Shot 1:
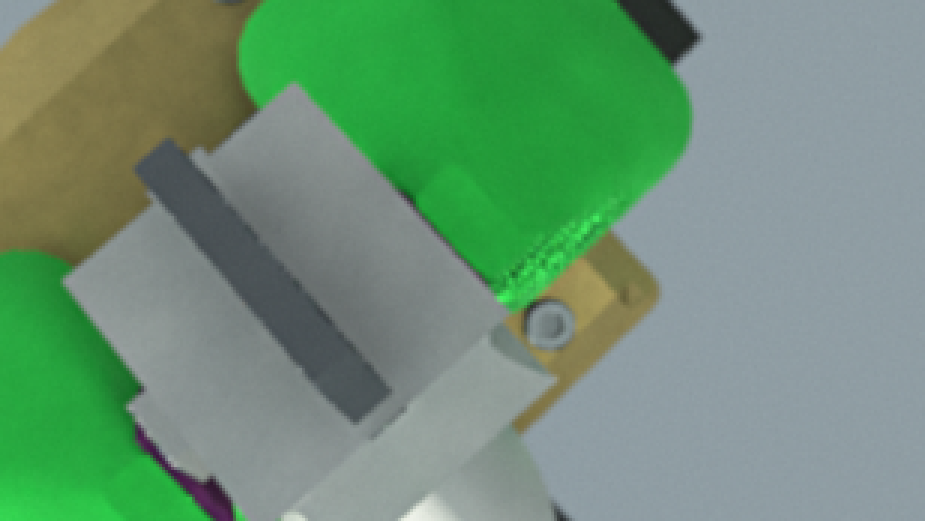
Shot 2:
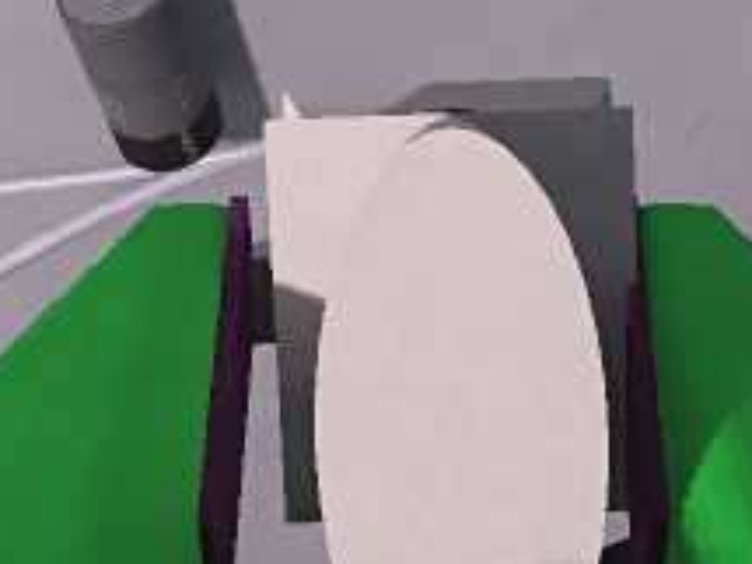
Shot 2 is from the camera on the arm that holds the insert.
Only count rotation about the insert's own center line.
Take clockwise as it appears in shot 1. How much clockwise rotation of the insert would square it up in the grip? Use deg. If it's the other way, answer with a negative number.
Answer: -2
